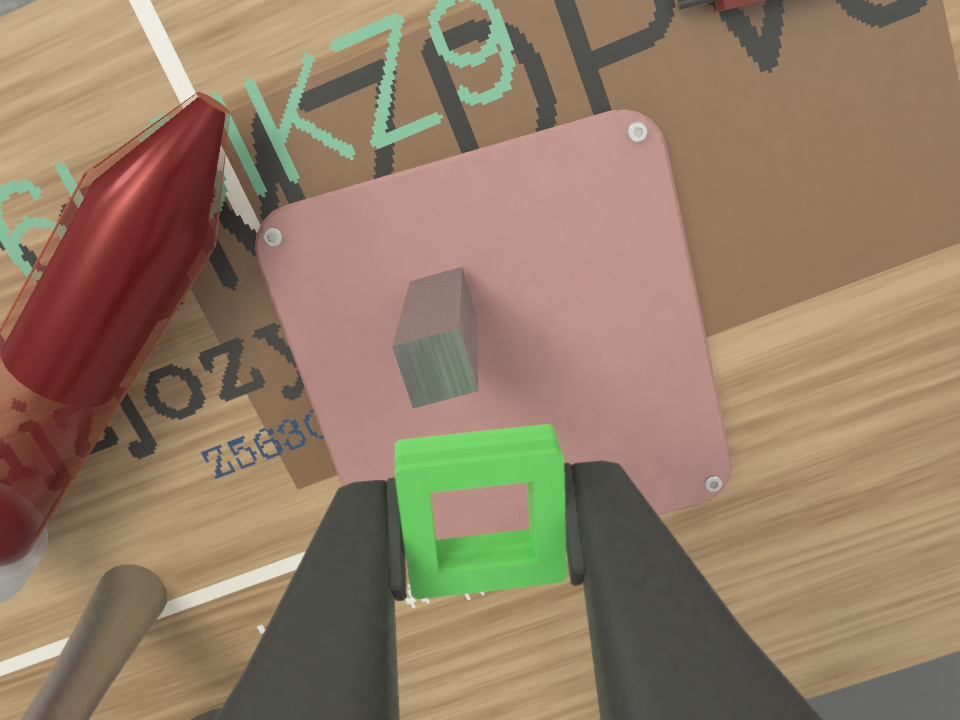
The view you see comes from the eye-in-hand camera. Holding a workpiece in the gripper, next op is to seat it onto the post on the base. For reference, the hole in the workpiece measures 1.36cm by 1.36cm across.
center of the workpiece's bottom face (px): [479, 496]
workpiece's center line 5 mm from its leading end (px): [483, 517]
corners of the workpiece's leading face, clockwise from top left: [393, 439], [554, 422], [558, 548], [410, 565]
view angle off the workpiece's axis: 36.4°
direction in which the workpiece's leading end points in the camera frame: [-0.09, -0.46, 0.89]
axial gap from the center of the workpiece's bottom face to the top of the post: 31.7 mm
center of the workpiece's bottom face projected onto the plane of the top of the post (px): [478, 408]

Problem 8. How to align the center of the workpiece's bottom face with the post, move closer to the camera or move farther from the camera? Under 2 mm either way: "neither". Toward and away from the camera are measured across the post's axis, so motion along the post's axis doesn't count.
closer

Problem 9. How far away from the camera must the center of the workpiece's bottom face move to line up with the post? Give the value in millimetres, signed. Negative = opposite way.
-7.1

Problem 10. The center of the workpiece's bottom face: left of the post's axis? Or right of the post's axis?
right

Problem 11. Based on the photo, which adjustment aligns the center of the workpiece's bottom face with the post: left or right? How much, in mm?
7.7 mm left

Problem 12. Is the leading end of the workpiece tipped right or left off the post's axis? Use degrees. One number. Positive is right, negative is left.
-5.2

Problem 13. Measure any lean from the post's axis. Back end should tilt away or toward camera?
toward

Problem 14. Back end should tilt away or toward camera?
toward

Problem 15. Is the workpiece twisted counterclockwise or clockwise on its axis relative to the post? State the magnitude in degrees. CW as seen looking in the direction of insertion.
11.6° clockwise

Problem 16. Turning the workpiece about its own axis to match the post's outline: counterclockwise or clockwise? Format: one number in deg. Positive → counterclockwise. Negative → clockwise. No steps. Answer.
11.6
